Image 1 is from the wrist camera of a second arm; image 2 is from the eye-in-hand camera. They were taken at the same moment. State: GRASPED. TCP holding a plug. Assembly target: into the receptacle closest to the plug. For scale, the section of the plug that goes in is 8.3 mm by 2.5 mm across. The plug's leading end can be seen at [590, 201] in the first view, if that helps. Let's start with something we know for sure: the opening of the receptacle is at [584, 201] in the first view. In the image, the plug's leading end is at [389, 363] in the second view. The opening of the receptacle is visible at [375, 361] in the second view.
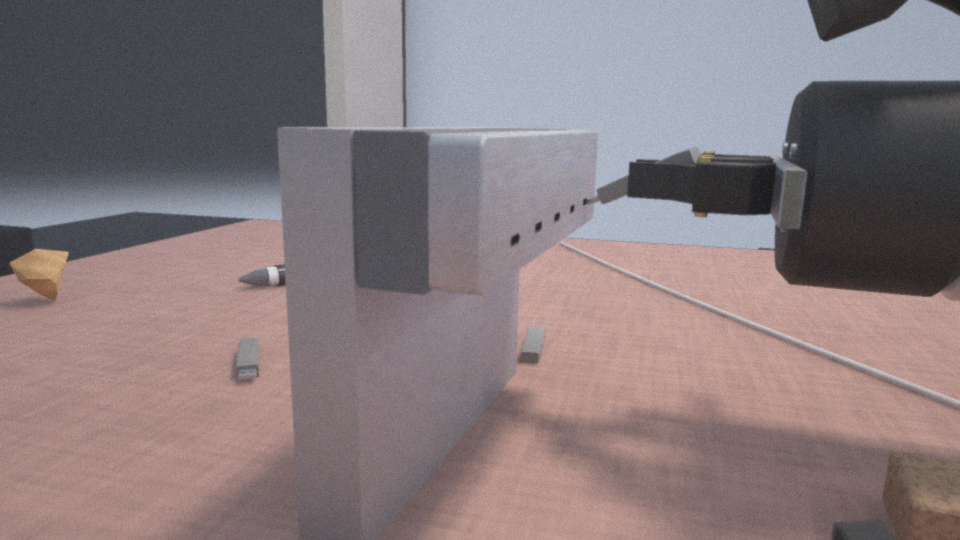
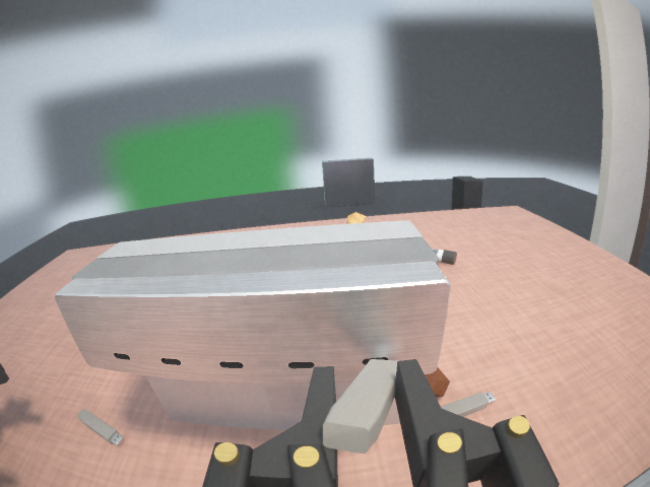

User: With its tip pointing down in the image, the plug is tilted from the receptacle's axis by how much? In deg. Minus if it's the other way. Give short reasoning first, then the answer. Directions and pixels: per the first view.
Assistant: Tip at [590, 201]
30 mm back along its center line: [652, 174]
If it were straight, that would be at [664, 205]
The difference has a component of 29.8 px up in the image
At about 2.53 px/mm, that's 29.8 / 2.53 = 11.8 mm
Its tail end leans asin(11.8 / 30) = 23° that way, so its tip points down in the image
Answer: 23
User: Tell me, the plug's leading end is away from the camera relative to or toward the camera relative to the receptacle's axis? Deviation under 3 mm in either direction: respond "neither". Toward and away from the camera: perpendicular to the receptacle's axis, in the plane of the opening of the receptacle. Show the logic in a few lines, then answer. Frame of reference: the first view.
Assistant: The first view: tip at [590, 201], receptacle at [584, 201]
The second view: tip at [389, 363], receptacle at [375, 361]
Let g be the gap along the axis, d the offset away from the first view's camera, and s the offset downward in the first view
s ≈ -0.4 mm
In the first view it looks 2.4 mm out along the axis: 0.98 g + 0.19 d = 2.4
In the second view it looks 4.3 mm across the axis (right is positive): 0.96 d - 0.26 s = 4.3
Solving: g = 1.6 mm, d = 4.4 mm
Answer: away
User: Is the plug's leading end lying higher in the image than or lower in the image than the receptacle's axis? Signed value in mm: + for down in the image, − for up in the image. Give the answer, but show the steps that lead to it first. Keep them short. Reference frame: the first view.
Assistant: Tip at [590, 201], receptacle at [584, 201]
Gap along the axis ≈ 1.6 mm
Pushed straight in, it lands at [586, 201]
Its miss has a component of 0.9 px up in the image
Scale that way ≈ 2.39 px/mm
Offset = 0.9 / 2.39 = 0.4 mm
Answer: -0.4
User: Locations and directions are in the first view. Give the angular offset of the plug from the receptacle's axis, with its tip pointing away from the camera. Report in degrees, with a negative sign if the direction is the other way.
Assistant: 23
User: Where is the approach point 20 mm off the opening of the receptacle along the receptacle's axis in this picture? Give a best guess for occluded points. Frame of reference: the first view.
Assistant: [633, 204]
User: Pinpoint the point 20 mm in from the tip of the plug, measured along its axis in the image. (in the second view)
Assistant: [377, 385]
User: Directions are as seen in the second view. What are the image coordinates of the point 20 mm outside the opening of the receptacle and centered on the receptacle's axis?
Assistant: [383, 407]
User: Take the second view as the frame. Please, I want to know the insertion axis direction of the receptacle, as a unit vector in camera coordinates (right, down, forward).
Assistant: [0.02, -0.37, 0.93]
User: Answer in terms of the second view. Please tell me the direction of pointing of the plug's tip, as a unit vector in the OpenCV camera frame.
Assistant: [0.36, 0.07, 0.93]
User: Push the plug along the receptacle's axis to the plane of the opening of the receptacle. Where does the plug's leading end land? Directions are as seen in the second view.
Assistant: [388, 360]
